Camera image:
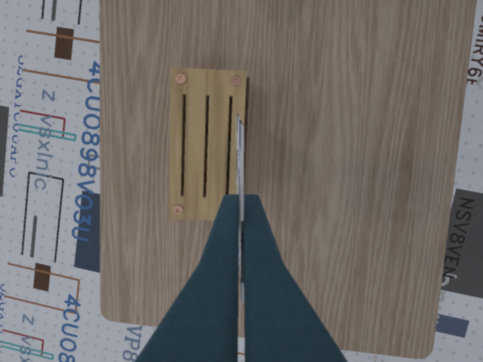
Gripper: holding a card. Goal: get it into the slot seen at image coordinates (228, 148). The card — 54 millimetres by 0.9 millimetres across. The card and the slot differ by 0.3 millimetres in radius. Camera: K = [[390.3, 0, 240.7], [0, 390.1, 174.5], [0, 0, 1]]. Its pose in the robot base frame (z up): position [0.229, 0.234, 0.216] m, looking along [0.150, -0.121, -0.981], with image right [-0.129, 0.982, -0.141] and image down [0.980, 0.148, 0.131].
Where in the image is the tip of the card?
[237, 166]
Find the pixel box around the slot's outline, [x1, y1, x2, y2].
[225, 97, 232, 196]
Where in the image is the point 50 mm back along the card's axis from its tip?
[239, 190]
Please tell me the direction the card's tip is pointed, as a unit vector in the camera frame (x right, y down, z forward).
[-0.03, -0.20, 0.98]
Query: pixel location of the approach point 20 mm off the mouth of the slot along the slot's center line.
[227, 151]
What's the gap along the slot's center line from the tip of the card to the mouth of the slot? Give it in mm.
Can't tell exactly from nearly end-on: roughly 0 to 14 mm. A side view would settle it.
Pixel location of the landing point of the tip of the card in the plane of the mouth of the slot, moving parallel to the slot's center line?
[237, 164]
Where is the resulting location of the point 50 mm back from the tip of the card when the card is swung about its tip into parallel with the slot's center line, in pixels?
[236, 182]
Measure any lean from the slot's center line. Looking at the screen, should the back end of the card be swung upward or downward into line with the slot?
upward
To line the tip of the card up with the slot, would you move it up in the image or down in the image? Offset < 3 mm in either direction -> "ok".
up
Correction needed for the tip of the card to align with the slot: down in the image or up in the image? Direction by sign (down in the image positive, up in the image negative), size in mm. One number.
-8.8
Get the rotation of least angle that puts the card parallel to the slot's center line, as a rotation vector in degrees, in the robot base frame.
[2, -3, 0]
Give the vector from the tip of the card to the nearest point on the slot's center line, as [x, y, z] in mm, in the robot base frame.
[-8.1, -5.8, 0.7]
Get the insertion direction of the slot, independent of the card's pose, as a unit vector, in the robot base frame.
[0.01, -0.14, -0.99]
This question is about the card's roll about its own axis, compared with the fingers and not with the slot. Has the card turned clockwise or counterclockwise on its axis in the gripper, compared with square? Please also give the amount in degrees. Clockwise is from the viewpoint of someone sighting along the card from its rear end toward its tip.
0 deg
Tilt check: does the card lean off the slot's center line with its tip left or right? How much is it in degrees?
left, 1 deg
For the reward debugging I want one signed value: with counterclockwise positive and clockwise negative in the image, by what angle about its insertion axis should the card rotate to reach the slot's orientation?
-2°
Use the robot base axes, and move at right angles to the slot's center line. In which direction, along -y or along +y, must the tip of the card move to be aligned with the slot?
-y
